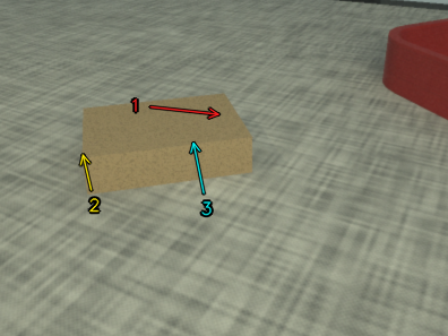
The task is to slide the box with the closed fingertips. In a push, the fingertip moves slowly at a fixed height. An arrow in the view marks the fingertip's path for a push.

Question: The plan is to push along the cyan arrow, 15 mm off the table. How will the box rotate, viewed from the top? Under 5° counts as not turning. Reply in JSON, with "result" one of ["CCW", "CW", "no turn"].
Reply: {"result": "CCW"}
